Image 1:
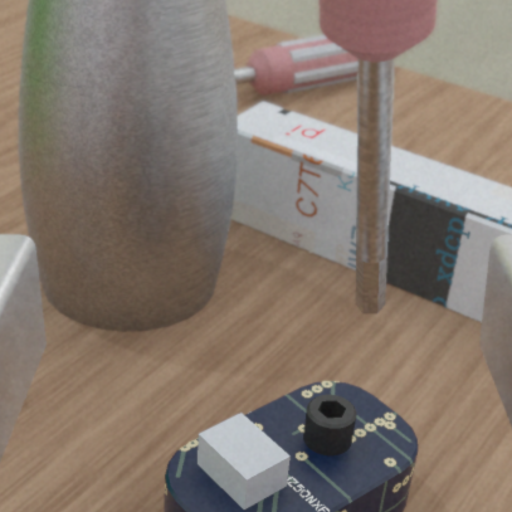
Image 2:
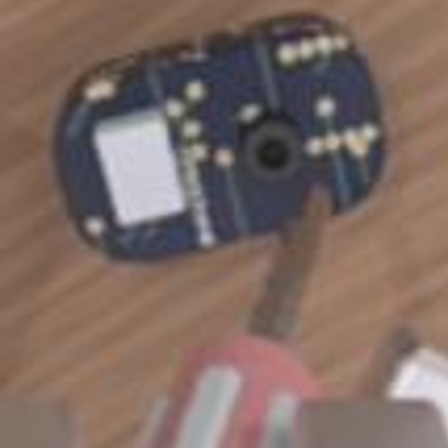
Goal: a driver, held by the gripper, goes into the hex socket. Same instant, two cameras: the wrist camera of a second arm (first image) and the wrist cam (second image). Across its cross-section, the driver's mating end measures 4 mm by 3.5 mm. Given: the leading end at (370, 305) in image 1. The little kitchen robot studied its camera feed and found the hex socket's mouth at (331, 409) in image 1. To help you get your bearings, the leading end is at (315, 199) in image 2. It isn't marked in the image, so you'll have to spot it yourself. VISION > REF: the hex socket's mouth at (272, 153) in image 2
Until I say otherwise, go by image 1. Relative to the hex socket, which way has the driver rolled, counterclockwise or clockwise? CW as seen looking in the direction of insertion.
clockwise
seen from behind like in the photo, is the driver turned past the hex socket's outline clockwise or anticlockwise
clockwise
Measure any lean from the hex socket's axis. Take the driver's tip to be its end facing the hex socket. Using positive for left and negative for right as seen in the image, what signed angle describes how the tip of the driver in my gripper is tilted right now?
-6°
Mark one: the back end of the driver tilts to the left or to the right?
left
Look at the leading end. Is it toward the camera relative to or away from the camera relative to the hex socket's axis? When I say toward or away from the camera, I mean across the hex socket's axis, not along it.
away
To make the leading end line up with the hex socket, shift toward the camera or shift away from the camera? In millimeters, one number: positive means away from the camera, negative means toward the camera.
-1.9
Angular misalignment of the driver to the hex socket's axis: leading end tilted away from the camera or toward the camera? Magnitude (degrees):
away, 12°
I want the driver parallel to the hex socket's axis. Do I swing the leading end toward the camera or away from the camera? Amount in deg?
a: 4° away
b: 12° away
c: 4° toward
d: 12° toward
d
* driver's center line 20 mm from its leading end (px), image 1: (373, 192)
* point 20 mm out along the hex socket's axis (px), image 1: (348, 297)
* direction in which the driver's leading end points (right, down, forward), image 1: [0.06, 0.69, 0.72]
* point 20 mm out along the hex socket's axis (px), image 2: (282, 203)
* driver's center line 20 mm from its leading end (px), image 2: (286, 280)
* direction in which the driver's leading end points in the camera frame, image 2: [0.20, -0.54, 0.82]
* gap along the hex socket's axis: 17.9 mm
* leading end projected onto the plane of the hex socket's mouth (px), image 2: (304, 155)
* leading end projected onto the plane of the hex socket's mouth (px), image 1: (353, 404)
